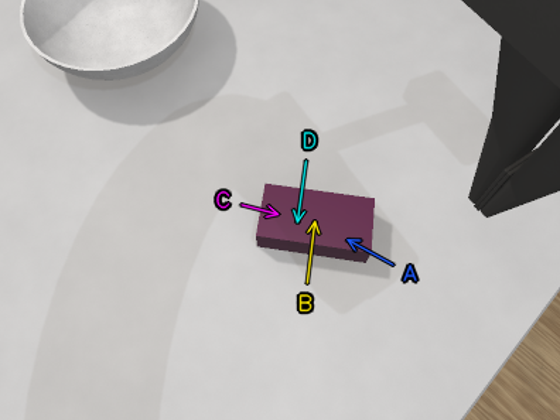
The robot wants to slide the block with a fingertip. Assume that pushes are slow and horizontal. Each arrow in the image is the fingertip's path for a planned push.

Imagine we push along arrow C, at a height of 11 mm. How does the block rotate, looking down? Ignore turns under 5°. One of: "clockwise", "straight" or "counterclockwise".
straight
